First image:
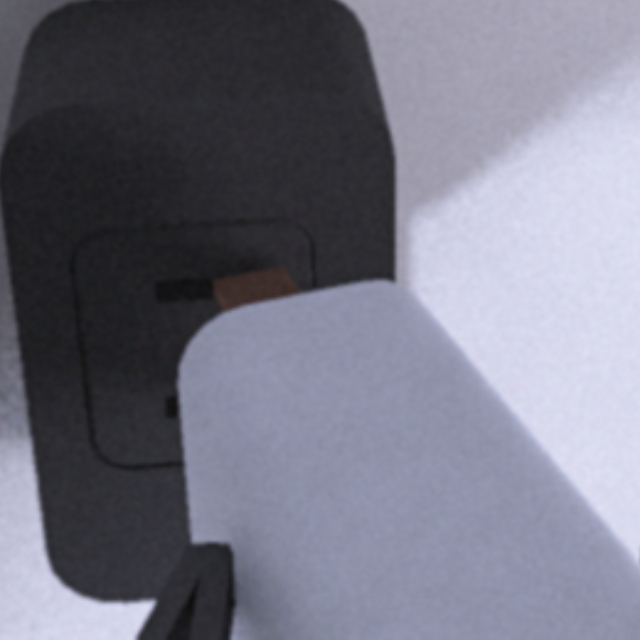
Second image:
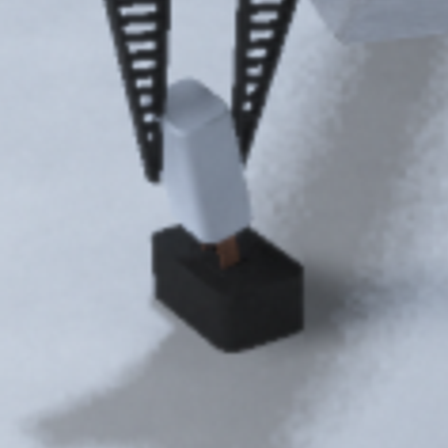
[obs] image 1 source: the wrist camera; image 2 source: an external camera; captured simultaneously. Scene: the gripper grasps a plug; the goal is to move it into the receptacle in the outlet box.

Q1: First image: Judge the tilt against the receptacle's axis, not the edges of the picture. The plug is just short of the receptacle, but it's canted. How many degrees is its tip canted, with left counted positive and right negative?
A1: +14°
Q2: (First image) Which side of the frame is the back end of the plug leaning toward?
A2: Right
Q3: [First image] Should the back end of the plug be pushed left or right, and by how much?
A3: Left, 14°
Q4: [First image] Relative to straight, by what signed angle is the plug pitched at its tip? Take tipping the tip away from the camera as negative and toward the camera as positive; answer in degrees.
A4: -7°
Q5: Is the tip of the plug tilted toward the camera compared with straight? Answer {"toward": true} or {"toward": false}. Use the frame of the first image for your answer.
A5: {"toward": false}
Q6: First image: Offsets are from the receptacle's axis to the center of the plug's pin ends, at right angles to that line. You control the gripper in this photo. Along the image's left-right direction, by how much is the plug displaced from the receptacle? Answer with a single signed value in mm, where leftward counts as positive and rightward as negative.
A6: -5 mm
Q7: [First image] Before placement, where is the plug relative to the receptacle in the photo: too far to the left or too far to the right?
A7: It's too far to the right.
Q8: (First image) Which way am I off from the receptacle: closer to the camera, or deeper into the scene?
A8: Closer to the camera.
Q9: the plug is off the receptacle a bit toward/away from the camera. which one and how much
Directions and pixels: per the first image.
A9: toward, 1 mm
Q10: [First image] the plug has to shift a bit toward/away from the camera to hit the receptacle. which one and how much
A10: away, 1 mm
